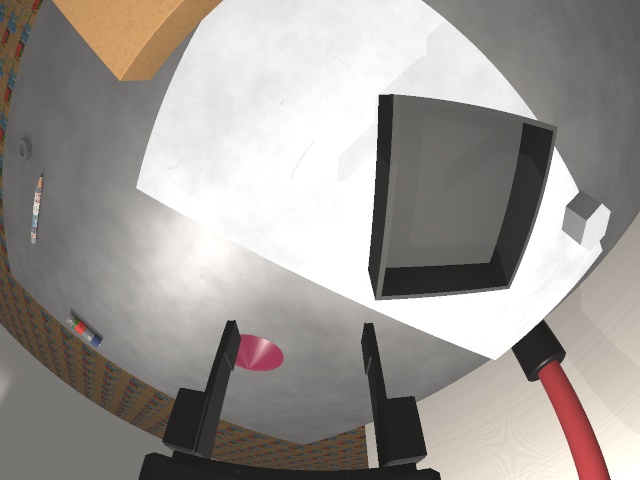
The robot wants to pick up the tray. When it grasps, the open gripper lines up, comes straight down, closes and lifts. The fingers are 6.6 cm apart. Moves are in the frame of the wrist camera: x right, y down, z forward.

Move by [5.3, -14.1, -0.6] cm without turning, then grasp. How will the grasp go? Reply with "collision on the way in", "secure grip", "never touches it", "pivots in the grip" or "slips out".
never touches it

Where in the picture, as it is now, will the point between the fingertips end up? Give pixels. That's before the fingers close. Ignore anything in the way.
[395, 76]

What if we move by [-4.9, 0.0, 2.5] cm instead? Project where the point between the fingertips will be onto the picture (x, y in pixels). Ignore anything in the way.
[227, 315]

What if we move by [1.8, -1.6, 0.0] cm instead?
[335, 304]

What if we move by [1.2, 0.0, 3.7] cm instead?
[321, 313]

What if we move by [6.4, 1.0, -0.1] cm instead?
[417, 345]

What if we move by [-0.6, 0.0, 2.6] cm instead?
[292, 318]

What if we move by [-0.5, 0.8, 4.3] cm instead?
[297, 322]

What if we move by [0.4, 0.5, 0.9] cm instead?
[308, 335]
